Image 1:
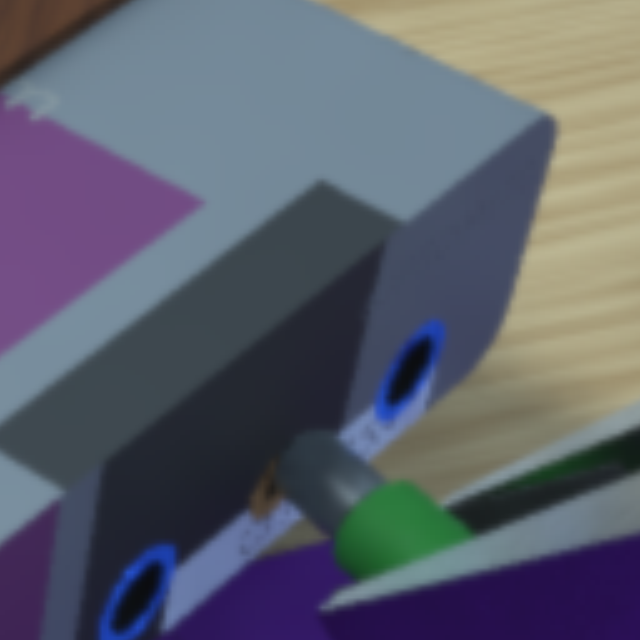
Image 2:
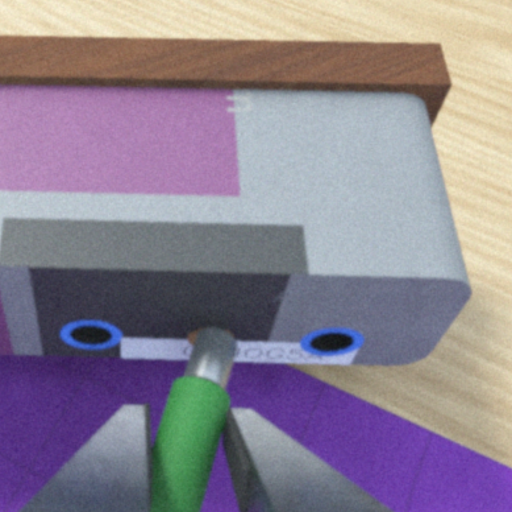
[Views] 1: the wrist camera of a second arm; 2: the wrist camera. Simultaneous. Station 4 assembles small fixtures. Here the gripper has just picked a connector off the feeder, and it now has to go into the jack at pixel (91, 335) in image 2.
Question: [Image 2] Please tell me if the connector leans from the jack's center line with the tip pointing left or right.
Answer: Right

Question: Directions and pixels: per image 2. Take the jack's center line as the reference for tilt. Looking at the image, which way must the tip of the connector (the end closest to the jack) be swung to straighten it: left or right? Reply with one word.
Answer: left

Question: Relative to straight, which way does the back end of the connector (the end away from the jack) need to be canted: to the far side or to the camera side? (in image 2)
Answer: Far side

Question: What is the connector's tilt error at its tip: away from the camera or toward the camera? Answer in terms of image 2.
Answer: The tip is off by 4° away from the camera.

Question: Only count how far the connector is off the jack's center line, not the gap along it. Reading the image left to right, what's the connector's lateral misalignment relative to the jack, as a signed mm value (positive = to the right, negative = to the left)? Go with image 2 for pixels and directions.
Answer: +27.1 mm

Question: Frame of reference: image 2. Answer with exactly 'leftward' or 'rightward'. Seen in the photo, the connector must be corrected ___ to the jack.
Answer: leftward
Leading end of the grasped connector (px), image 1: (297, 456)
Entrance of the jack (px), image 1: (137, 597)
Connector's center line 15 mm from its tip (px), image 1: (383, 531)
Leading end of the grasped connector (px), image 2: (218, 335)
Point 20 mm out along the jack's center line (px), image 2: (86, 424)
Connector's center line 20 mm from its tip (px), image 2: (193, 419)
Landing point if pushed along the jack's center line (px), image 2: (218, 331)
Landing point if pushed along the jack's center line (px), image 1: (290, 452)

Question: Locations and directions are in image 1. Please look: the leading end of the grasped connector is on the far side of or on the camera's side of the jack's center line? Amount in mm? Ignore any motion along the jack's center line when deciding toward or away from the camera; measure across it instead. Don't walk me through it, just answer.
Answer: 16.0 mm to the far side

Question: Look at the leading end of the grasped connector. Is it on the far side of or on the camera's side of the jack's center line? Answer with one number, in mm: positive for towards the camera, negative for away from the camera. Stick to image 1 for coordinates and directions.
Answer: -16.0
